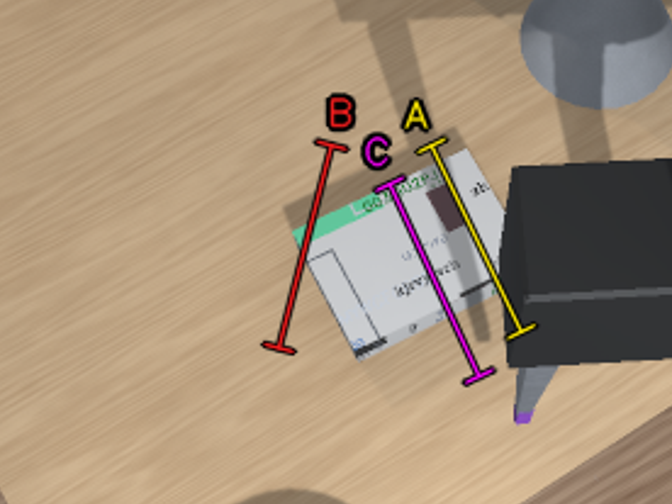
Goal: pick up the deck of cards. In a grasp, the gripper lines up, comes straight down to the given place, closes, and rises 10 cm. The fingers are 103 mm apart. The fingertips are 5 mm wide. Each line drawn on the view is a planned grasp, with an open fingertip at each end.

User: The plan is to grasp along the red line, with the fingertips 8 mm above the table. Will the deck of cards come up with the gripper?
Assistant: No.
